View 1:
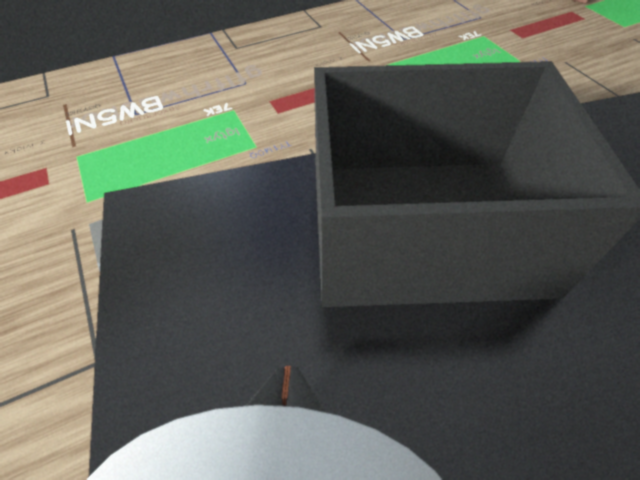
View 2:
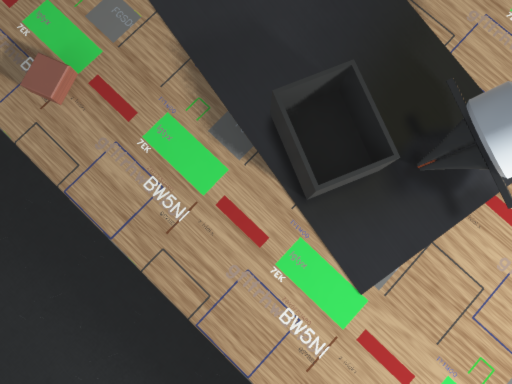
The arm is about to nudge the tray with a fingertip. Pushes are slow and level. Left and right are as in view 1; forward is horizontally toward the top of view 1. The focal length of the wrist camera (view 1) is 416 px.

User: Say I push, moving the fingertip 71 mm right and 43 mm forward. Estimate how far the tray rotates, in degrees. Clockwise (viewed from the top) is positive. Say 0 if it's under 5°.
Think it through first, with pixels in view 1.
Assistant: The push goes from (288, 384) to (479, 271).
In view 1, it goes mostly right.
The center of mass is at (435, 191). Projected to the push's height, it's at (429, 209).
The push's line passes below the center of mass.
Pushing right, below the center of mass, turns it counterclockwise.
Answer: -12
